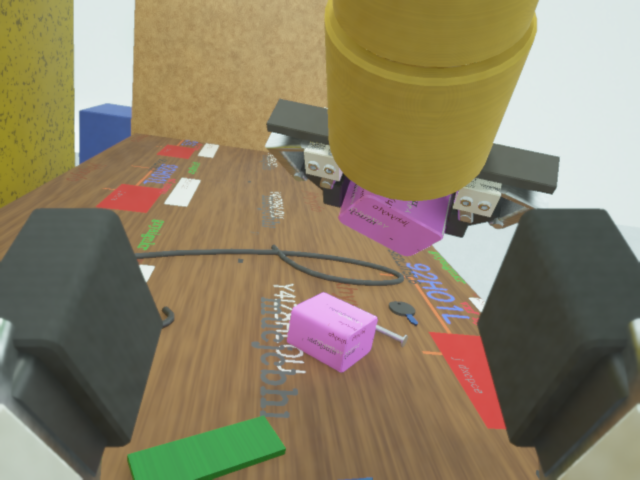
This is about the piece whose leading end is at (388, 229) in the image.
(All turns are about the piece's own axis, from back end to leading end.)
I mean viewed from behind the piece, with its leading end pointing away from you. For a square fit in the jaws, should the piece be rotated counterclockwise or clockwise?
Clockwise
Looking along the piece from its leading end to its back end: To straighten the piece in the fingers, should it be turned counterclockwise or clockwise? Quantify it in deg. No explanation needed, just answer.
29 degrees counterclockwise
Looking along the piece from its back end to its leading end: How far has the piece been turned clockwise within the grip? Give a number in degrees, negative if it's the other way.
-29
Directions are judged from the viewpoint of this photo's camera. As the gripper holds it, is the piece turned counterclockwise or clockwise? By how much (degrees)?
29 degrees clockwise
